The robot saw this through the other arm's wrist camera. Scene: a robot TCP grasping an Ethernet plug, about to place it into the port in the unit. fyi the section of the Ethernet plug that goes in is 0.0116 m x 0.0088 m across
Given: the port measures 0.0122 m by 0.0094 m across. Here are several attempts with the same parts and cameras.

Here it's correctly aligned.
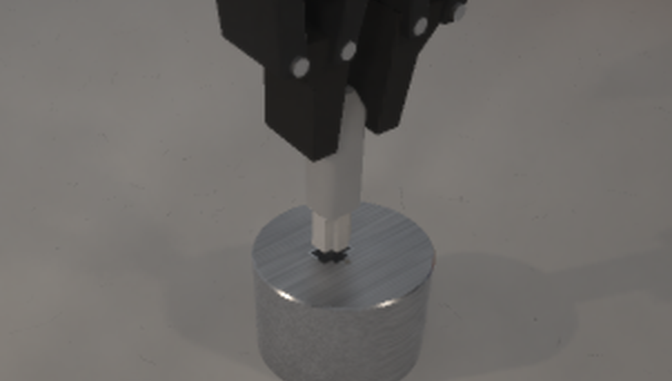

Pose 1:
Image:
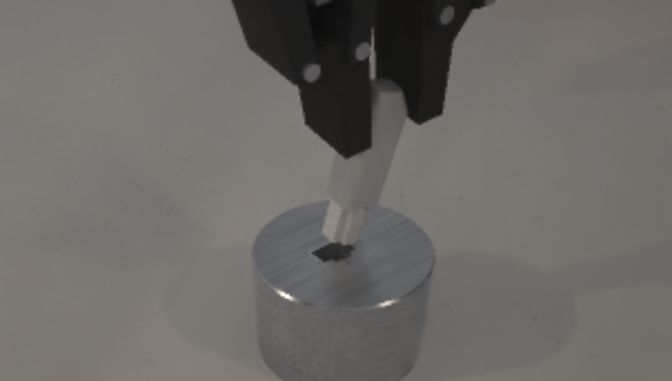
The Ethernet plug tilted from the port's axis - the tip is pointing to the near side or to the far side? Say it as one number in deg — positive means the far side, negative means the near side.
-2
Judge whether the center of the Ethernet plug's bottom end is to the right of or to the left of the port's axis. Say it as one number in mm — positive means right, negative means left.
3
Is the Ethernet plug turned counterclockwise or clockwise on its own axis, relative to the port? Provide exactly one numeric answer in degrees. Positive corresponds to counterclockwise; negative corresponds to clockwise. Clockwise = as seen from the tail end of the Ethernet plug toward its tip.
-7
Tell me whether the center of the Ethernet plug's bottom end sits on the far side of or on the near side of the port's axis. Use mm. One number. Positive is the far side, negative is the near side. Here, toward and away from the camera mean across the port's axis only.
5
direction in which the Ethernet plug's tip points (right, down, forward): [-0.18, 0.73, 0.66]

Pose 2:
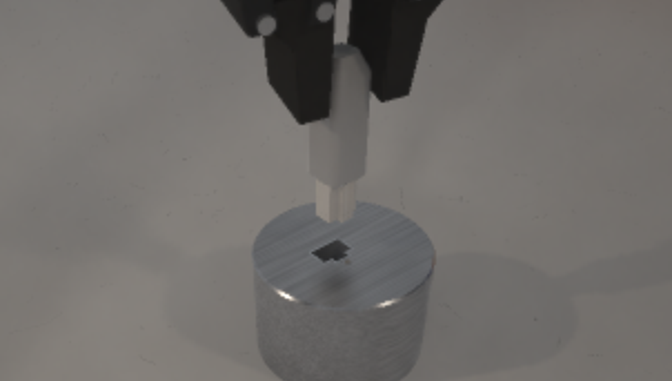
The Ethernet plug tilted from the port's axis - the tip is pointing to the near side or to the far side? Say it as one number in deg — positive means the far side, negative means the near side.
1
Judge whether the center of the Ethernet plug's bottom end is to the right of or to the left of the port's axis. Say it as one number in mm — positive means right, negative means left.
1
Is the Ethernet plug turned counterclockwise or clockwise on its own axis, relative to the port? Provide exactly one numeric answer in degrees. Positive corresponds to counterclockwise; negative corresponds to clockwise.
0
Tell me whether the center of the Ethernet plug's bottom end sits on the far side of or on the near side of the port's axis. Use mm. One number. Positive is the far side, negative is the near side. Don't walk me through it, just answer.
2
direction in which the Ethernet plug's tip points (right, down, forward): [0.04, 0.73, 0.68]

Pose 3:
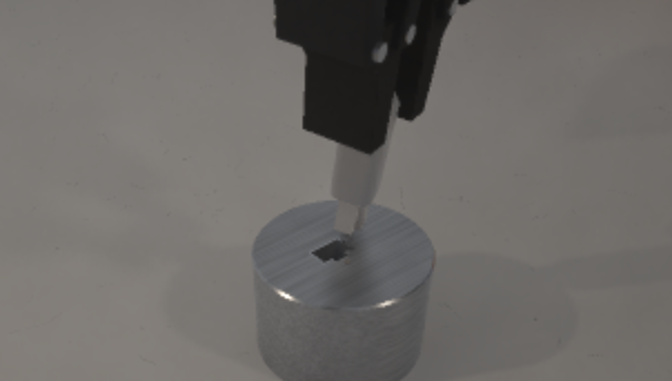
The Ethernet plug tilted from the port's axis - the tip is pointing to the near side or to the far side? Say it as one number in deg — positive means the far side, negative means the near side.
10
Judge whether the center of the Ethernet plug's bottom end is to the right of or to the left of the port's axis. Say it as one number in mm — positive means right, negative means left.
6
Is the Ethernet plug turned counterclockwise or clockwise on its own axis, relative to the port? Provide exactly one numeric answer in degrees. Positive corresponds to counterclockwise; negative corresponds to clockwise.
29
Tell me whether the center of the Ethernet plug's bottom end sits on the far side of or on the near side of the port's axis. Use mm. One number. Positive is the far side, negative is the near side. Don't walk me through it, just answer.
11
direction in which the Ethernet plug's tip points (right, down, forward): [-0.06, 0.60, 0.80]

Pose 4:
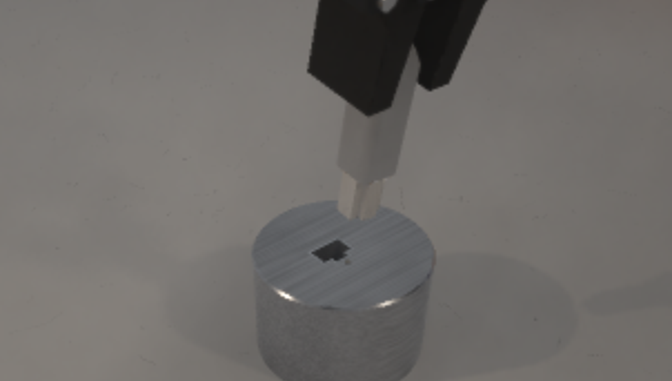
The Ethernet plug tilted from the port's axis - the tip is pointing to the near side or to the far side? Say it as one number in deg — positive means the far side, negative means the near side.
1
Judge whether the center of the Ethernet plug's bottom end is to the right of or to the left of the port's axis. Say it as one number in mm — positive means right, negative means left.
8
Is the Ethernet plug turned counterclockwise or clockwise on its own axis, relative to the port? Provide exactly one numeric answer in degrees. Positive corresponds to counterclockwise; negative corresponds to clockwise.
-4
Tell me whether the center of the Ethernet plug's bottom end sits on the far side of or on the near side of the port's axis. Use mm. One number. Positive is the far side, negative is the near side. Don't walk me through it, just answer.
-8
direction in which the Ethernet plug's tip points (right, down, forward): [-0.08, 0.72, 0.69]

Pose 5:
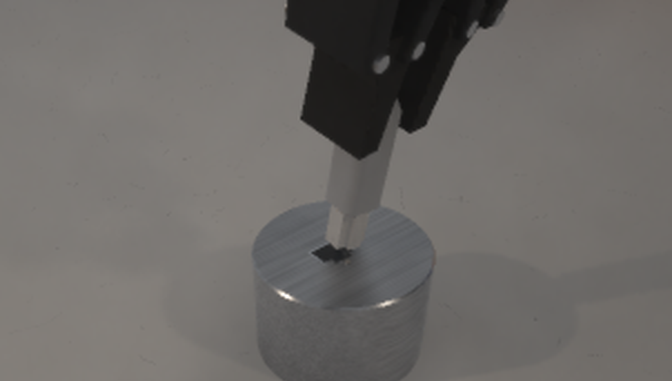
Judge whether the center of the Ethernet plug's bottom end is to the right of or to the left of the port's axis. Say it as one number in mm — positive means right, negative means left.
4
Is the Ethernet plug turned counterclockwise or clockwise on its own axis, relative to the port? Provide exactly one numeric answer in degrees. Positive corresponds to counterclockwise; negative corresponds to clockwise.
-4
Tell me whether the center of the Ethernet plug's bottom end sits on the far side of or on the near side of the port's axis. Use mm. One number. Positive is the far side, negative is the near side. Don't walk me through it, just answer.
1
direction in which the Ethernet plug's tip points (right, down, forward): [-0.10, 0.73, 0.67]

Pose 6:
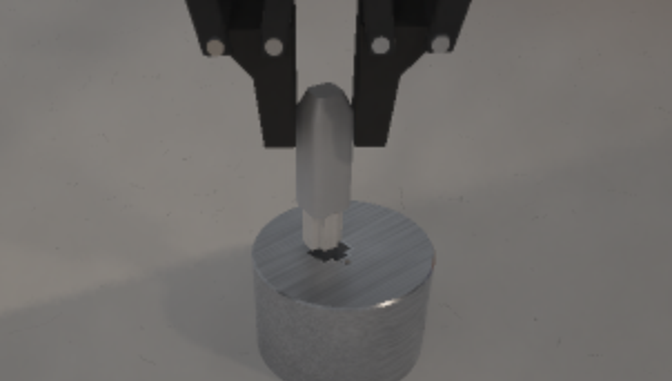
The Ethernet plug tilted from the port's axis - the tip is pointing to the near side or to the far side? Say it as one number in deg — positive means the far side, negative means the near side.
0
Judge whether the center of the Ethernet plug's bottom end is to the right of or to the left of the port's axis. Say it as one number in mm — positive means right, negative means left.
-3
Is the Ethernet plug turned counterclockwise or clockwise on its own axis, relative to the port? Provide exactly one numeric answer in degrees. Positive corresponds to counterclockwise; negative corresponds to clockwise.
-11
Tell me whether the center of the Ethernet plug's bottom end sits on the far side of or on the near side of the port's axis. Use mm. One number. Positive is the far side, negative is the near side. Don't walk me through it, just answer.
3
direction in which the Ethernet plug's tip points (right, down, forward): [0.03, 0.74, 0.68]
